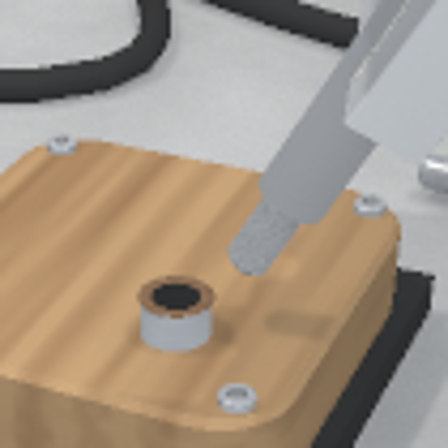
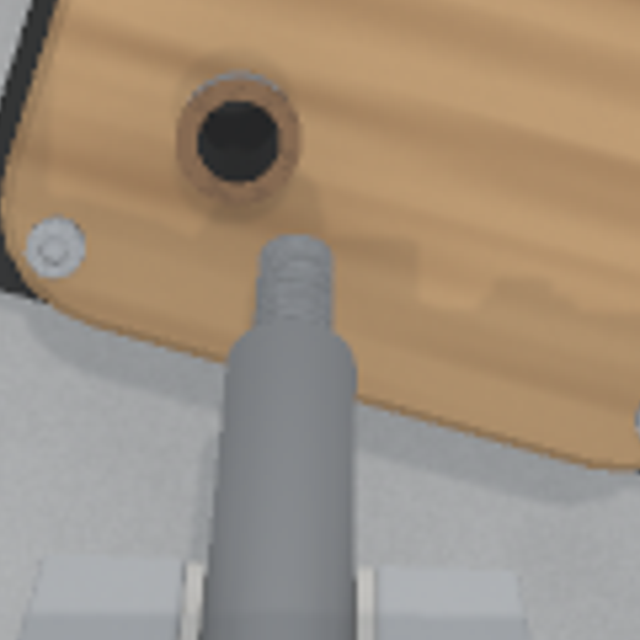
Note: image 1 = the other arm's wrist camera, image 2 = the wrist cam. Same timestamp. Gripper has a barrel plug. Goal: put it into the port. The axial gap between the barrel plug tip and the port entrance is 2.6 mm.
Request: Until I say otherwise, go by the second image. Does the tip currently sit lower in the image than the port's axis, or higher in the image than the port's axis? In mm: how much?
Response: 7.8 mm lower
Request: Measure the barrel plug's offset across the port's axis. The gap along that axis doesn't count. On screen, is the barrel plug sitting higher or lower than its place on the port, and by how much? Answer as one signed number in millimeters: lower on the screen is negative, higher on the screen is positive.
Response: -7.8 mm
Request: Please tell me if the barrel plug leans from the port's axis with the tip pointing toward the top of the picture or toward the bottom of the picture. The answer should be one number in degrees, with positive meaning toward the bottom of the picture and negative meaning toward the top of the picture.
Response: -27.6
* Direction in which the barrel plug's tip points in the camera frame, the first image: [-0.39, 0.62, 0.68]
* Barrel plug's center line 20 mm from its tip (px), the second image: (285, 474)
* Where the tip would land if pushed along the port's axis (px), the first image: (243, 282)
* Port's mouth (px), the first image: (176, 296)
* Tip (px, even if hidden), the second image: (296, 255)
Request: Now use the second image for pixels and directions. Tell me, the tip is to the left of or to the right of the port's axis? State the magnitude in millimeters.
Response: 4.2 mm right
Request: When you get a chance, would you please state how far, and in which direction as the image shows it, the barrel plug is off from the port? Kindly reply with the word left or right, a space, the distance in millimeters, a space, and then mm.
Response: right 4.2 mm
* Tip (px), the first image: (244, 264)
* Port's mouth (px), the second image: (238, 141)
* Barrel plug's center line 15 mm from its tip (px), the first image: (309, 172)
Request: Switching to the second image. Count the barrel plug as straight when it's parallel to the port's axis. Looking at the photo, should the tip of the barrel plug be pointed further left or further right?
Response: It should be pointed further left.
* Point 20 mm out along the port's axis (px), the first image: (179, 146)
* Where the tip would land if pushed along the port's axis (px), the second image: (295, 246)
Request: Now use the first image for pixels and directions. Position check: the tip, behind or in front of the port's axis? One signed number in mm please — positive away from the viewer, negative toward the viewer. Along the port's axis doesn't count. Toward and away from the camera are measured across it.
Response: 3.6
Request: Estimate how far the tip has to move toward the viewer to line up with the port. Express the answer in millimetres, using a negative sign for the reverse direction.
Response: 3.6
